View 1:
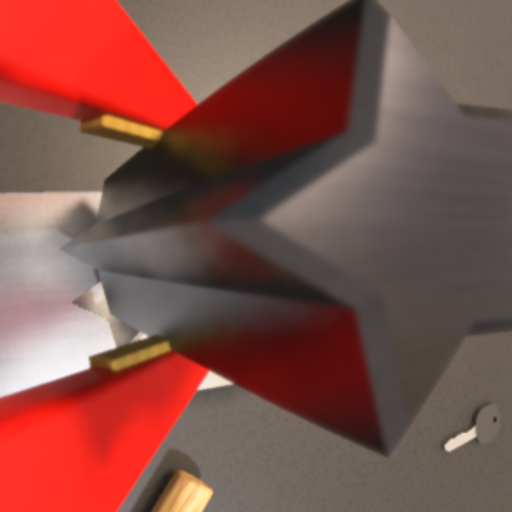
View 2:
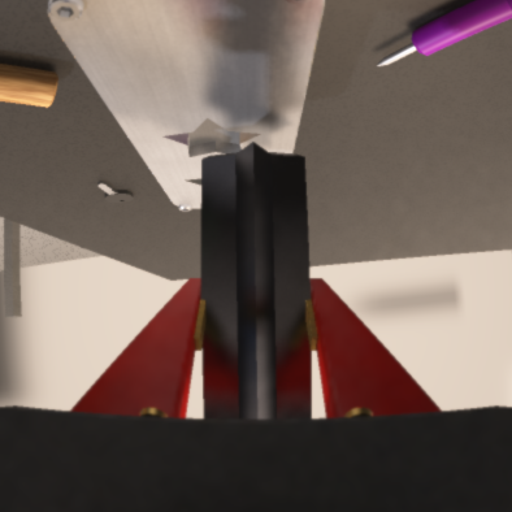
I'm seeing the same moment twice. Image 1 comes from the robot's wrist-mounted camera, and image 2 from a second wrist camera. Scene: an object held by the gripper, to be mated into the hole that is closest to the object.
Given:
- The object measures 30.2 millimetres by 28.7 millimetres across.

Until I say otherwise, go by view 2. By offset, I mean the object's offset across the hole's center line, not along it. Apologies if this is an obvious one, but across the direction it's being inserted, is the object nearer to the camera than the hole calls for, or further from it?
nearer
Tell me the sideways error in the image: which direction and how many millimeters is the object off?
Right, 13 mm
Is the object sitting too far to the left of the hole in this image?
No
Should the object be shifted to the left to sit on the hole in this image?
Yes
